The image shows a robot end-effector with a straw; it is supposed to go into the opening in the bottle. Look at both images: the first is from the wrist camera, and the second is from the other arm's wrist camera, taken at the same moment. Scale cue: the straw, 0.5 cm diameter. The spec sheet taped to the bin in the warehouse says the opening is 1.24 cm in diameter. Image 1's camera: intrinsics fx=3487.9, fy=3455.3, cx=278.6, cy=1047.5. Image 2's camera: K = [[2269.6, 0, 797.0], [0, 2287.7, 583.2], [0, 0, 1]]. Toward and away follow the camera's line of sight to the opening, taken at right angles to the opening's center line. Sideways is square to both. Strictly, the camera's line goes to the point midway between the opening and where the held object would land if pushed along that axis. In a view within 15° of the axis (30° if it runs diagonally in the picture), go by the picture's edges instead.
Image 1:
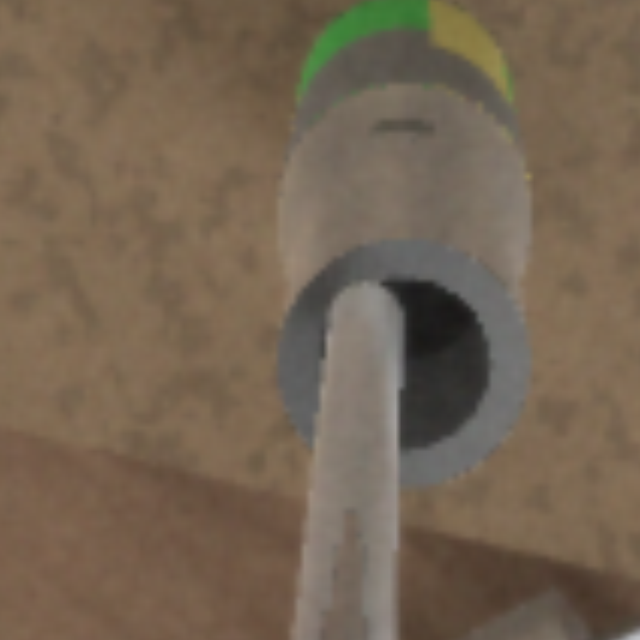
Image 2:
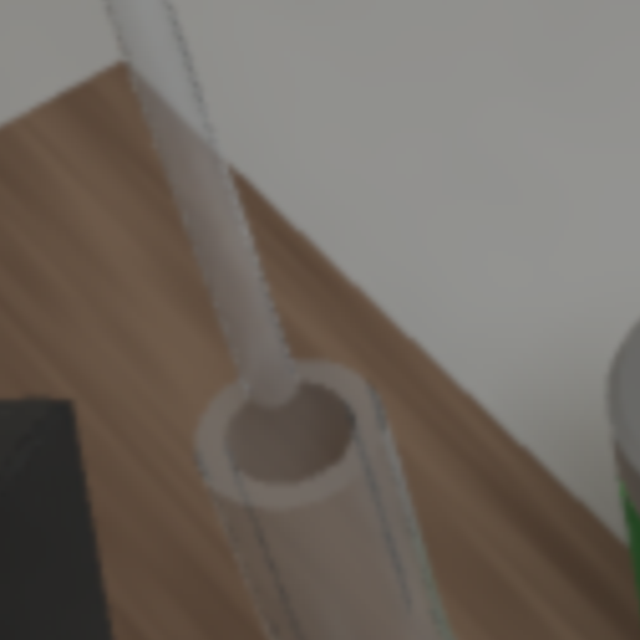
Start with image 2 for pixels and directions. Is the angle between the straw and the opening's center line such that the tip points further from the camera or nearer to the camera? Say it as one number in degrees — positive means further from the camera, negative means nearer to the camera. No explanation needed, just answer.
0
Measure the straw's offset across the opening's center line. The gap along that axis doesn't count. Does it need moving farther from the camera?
No.
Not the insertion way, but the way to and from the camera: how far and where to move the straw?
4.6 mm closer to the camera
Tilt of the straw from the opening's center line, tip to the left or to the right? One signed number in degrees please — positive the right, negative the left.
0
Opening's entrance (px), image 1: (403, 365)
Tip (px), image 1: (365, 318)
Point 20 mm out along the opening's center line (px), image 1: (403, 431)
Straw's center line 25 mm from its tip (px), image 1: (360, 397)
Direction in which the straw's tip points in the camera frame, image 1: [0.04, -0.40, 0.92]
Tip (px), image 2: (271, 386)
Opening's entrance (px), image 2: (289, 432)
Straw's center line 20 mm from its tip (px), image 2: (219, 235)
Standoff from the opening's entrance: 1.7 mm
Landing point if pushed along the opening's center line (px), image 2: (276, 398)
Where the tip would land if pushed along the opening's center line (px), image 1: (365, 313)
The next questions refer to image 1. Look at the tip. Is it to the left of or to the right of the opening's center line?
Left
